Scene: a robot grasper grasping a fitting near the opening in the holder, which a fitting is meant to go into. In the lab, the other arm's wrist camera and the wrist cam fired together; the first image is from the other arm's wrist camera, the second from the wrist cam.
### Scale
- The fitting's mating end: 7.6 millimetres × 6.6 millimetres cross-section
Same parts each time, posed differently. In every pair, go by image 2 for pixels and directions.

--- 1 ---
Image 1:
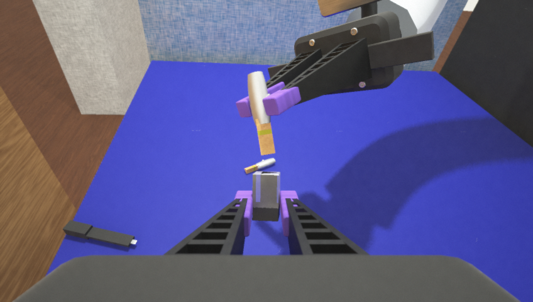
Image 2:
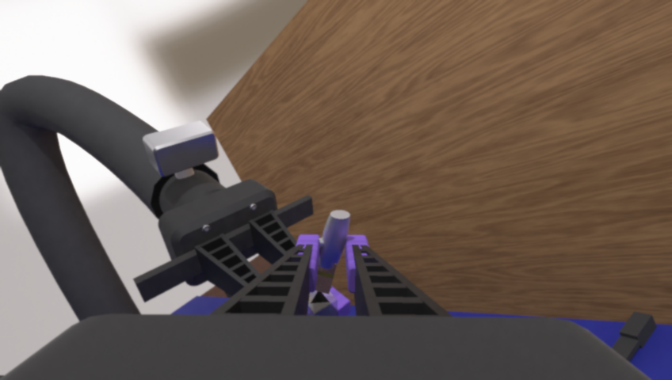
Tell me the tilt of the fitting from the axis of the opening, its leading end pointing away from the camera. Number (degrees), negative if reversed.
-3
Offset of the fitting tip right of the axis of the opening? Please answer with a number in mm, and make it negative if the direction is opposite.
1
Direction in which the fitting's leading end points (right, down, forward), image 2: [-0.19, 0.83, 0.52]

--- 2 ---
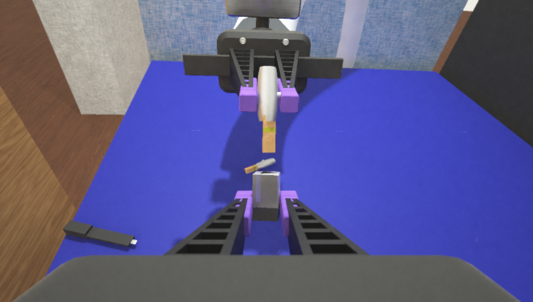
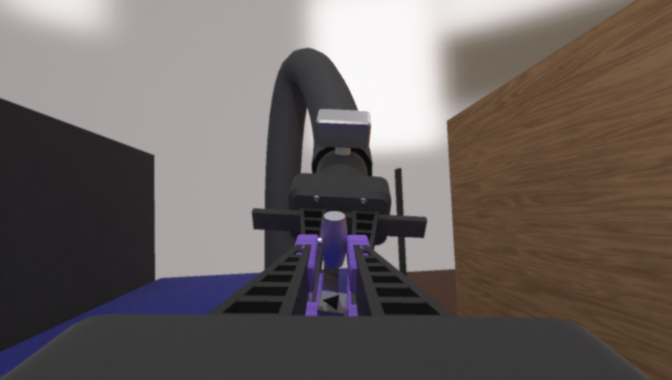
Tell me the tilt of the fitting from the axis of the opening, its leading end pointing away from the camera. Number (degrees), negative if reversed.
0
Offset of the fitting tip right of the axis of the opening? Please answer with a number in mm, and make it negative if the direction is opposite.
0
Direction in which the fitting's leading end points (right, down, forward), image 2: [-0.01, 0.81, 0.58]

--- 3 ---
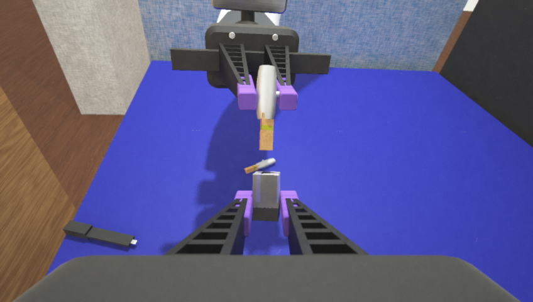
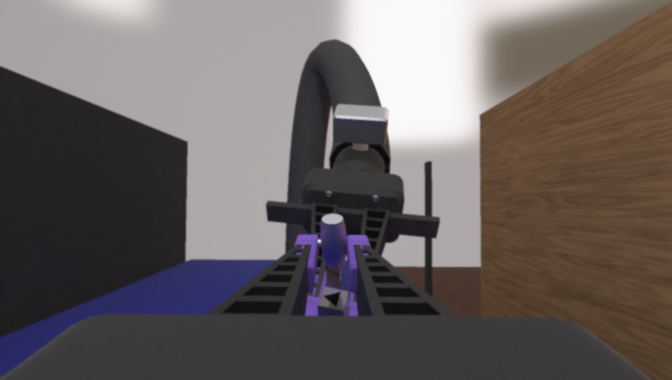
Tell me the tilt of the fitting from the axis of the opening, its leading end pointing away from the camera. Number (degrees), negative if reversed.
3
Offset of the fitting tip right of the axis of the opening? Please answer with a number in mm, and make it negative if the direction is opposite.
1
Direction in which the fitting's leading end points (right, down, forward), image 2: [0.04, 0.77, 0.64]

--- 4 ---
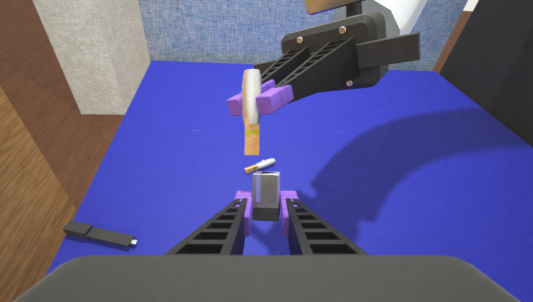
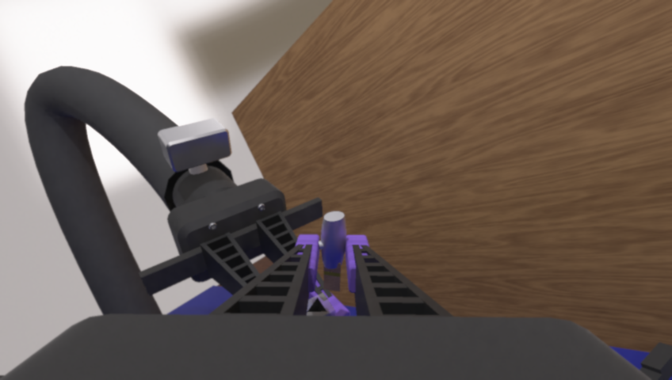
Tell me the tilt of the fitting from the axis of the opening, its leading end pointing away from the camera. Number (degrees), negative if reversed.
0
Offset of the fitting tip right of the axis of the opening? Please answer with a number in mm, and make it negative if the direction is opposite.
7
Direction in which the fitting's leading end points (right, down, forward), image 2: [-0.02, 0.81, 0.59]

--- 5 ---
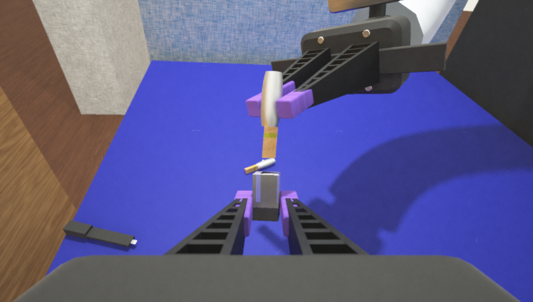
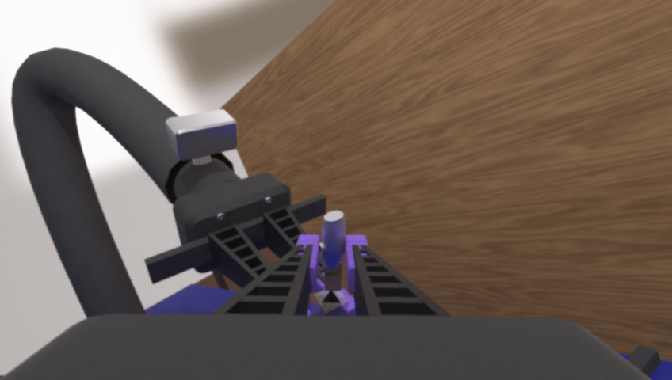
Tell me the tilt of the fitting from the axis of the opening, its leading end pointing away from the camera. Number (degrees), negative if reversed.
1
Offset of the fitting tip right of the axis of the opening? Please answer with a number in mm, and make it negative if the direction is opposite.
0
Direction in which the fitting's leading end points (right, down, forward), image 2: [-0.01, 0.81, 0.58]
